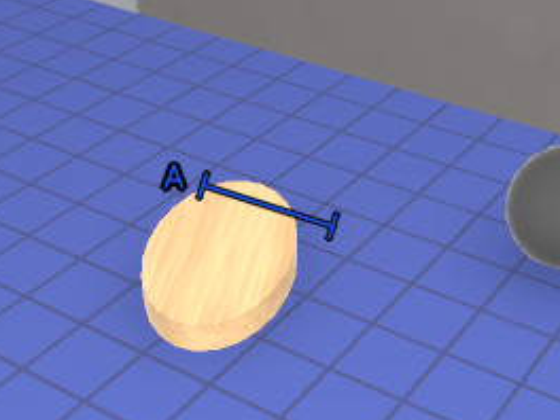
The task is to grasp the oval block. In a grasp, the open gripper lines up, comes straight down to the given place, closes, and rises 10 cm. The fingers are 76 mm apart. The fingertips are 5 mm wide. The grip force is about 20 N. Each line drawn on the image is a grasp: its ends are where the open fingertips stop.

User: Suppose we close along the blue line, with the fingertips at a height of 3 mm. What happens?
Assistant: A finger catches its edge, and pushes it aside.
